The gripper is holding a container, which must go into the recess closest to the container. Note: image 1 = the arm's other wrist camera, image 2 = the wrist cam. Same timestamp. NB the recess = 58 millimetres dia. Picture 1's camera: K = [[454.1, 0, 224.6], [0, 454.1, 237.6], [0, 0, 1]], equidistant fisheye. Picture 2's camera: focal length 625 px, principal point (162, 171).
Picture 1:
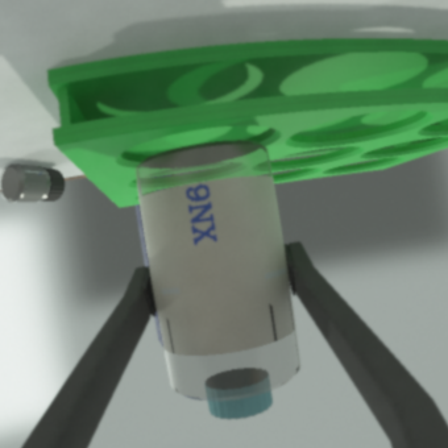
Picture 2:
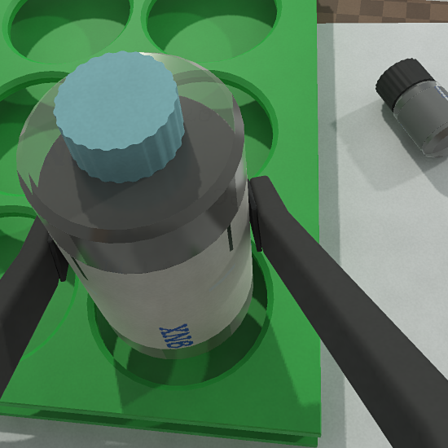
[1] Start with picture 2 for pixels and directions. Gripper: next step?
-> It's lined up and straight, so push it straight in.
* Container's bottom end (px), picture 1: (200, 155)
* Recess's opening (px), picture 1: (198, 149)
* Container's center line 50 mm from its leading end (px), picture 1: (221, 287)
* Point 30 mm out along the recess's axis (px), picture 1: (211, 229)
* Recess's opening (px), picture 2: (178, 293)
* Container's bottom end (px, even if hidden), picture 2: (176, 284)
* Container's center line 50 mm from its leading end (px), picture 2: (152, 212)
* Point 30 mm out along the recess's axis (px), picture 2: (165, 256)
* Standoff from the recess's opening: 2.0 mm
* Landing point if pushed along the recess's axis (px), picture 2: (177, 286)
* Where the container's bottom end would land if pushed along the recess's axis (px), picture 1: (200, 150)
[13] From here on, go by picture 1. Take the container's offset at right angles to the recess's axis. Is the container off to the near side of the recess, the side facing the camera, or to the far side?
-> far
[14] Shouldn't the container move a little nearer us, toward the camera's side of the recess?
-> Yes
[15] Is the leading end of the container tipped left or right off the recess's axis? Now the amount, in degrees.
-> 0 degrees
